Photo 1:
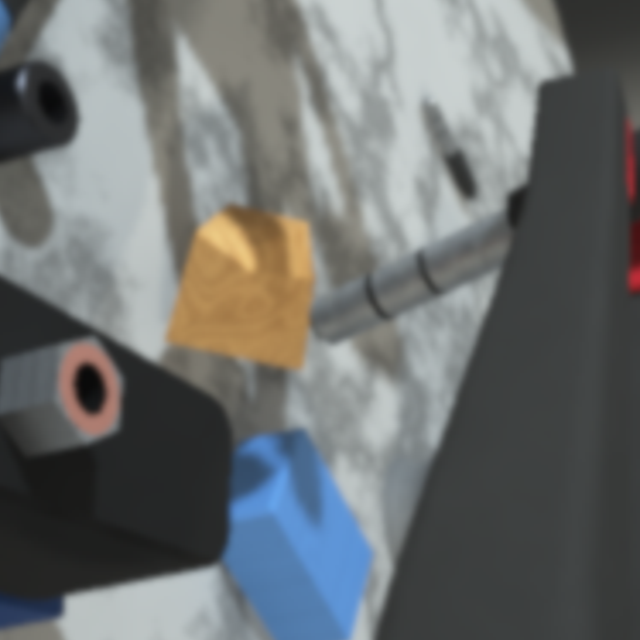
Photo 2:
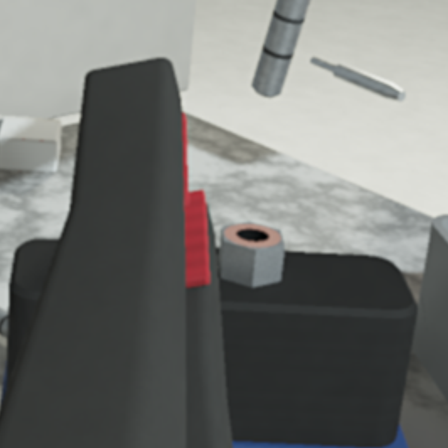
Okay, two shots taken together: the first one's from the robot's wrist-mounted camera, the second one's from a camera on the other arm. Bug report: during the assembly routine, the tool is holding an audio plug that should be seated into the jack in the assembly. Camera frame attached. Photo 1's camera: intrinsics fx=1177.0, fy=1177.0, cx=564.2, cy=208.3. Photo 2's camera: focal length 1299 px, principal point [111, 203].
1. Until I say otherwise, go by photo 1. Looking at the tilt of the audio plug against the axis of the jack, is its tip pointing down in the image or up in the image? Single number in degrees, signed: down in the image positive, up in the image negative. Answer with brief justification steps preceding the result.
Tip at [319, 324]
20 mm back along its center line: [455, 260]
If it were straight, that would be at [469, 289]
The difference has a component of 30.9 px up in the image
At about 8.27 px/mm, that's 30.9 / 8.27 = 3.7 mm
Its back end leans asin(3.7 / 20) = 11° that way, so its tip points down in the image
Answer: 11

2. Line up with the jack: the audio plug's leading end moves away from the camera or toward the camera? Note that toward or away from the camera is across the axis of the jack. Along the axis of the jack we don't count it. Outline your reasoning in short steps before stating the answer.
Photo 1: tip at [319, 324], jack at [90, 388]
Photo 2: tip at [265, 92], jack at [252, 235]
Let g be the gap along the axis, d the offset away from photo 1's camera, and s the offset downward in photo 1
s ≈ -1.2 mm
In photo 1 it looks 27.3 mm out along the axis: 0.82 g + 0.57 d = 27.3
In photo 2 it looks 28.6 mm out along the axis: 0.92 g - 0.23 d + 0.33 s = 28.6
Solving: g = 32.0 mm, d = 1.9 mm
Answer: toward

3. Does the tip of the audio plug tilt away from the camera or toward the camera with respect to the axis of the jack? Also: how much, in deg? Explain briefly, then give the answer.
If it were straight, the audio plug would be seen about 66° from end-on
It's seen about 62° from end-on
Its back end leans 66 - 62 = 4° toward the camera, so its tip points away from the camera
Answer: away, 4 deg
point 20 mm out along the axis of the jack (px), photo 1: [229, 356]
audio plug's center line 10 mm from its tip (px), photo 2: [278, 47]
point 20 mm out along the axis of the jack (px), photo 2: [262, 146]
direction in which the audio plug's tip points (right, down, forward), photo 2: [-0.21, 0.84, 0.49]
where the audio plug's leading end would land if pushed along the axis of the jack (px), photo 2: [249, 238]
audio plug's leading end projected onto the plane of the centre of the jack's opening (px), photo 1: [95, 377]
